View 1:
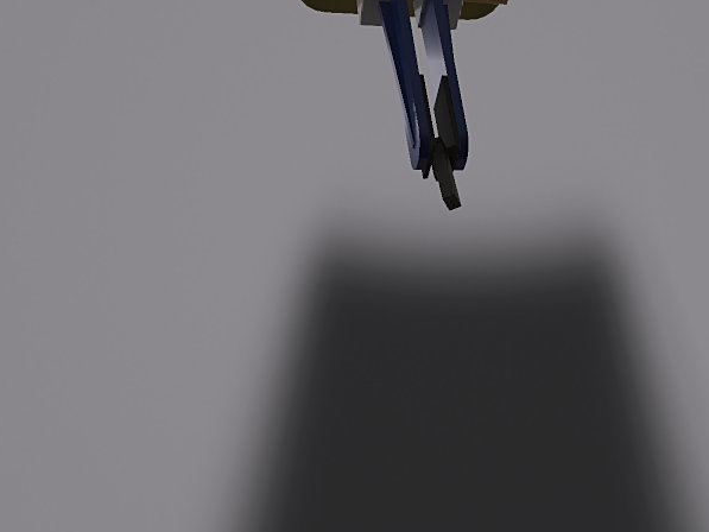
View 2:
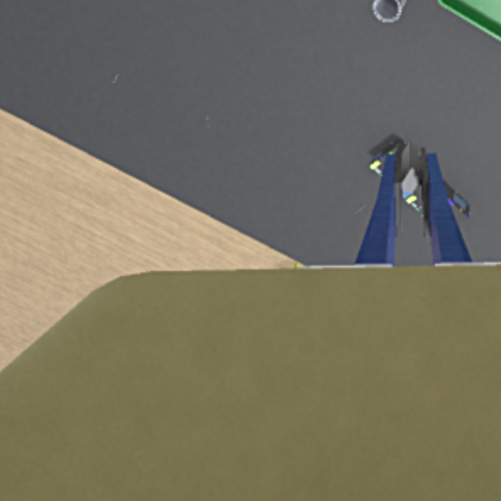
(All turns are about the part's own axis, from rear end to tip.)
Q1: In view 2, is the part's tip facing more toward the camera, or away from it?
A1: Away
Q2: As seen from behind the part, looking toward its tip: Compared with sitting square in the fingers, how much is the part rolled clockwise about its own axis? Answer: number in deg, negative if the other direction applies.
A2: 31.1
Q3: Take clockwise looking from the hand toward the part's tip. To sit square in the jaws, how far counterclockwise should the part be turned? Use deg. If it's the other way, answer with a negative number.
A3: 31.1
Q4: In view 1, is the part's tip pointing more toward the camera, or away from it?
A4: Toward
